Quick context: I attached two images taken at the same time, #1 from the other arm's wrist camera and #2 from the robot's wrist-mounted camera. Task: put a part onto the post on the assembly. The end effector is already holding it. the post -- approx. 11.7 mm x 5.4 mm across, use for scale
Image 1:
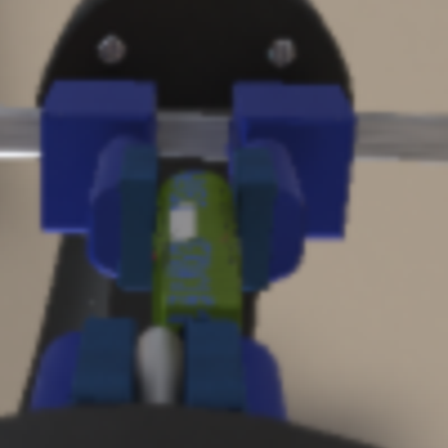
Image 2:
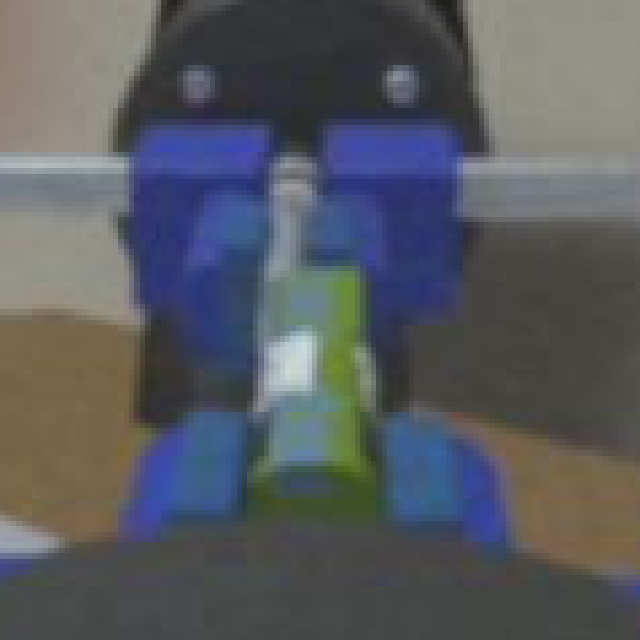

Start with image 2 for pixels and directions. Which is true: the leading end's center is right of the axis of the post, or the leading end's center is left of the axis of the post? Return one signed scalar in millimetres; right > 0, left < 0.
4.9
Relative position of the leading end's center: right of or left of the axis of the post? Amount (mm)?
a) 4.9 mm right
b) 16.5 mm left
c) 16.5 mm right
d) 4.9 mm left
a
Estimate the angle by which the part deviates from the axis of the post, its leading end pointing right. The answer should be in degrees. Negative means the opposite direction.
0
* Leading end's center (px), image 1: (199, 365)
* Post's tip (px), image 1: (159, 371)
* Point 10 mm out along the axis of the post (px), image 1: (160, 339)
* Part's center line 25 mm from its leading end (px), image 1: (196, 292)
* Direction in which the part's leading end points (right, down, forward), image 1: [-0.10, 0.44, -0.89]
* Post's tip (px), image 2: (280, 322)
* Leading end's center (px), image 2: (319, 329)
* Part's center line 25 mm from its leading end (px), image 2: (316, 405)
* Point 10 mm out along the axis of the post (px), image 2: (277, 349)
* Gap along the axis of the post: 1.4 mm
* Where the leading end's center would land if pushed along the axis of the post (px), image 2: (319, 326)
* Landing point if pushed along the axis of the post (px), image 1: (199, 370)
